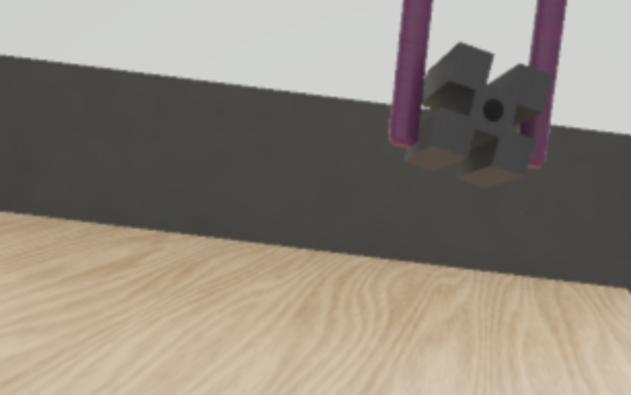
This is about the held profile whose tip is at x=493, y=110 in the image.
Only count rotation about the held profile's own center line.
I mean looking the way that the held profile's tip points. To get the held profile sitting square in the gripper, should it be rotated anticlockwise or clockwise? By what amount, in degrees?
clockwise, 9 deg

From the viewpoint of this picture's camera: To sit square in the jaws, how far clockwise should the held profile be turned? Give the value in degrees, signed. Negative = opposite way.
-9

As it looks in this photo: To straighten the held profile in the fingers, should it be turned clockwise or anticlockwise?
anticlockwise

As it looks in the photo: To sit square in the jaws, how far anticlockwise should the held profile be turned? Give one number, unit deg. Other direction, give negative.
9
